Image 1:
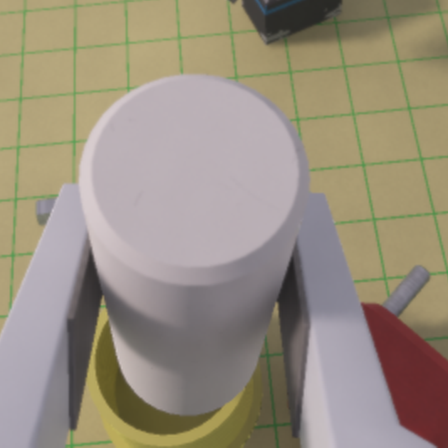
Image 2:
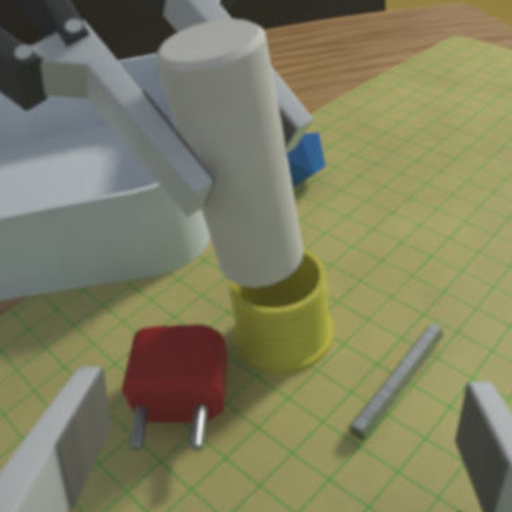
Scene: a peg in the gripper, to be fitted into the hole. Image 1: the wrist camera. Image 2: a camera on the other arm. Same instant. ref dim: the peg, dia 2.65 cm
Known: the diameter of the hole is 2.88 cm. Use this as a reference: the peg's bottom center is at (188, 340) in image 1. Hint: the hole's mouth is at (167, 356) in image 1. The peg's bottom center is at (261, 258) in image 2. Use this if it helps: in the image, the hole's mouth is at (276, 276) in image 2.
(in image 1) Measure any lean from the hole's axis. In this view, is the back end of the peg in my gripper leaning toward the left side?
No
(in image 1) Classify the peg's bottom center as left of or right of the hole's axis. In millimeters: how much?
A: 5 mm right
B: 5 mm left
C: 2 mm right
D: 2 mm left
A
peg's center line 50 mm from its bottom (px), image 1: (192, 243)
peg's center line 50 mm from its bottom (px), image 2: (228, 123)
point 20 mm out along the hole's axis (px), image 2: (270, 228)
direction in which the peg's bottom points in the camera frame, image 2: [0.13, 0.66, 0.74]
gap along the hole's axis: 11 mm
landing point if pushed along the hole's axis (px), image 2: (265, 284)
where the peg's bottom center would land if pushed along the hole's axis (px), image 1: (193, 355)
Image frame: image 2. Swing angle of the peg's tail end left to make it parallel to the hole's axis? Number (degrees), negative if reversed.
-4
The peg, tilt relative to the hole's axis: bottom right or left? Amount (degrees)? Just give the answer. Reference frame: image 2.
right, 4°
